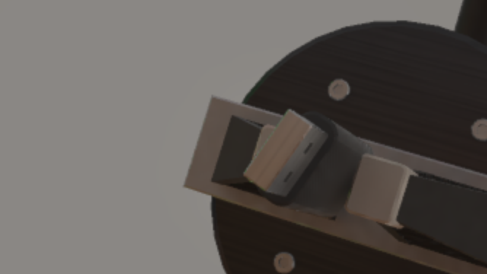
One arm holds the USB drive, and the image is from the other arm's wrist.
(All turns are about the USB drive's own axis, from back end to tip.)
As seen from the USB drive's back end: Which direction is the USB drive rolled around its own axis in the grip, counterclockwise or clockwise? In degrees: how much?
counterclockwise, 18°
